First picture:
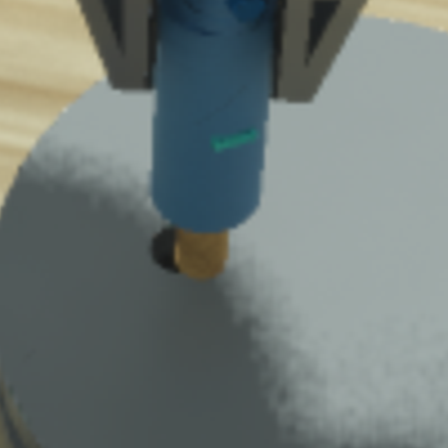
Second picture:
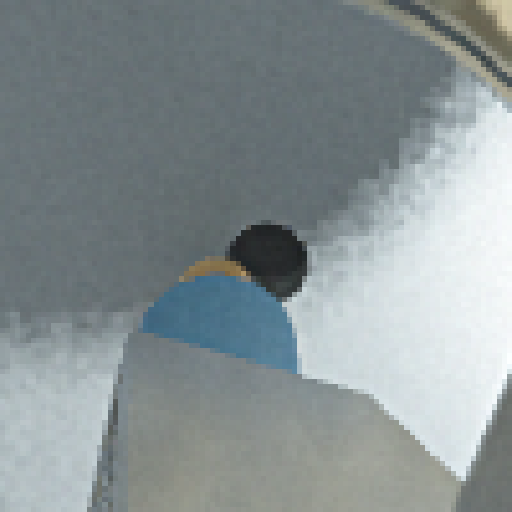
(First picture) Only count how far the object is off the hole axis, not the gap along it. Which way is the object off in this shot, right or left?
It's off to the right.
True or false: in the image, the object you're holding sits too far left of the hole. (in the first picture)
False
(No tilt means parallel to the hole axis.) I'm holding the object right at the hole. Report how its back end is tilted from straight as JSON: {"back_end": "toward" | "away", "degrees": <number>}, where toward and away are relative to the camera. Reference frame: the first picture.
{"back_end": "away", "degrees": 5}
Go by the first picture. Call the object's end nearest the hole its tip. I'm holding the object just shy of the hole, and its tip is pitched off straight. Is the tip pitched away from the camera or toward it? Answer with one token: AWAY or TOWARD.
TOWARD
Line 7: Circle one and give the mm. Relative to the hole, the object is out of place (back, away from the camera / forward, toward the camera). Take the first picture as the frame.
Forward, toward the camera, 3.4 mm
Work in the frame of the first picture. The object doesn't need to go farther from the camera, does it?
Yes, it does.
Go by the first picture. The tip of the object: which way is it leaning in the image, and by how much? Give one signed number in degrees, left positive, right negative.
2°
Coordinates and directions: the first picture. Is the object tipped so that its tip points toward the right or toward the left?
Its tip points toward the left.
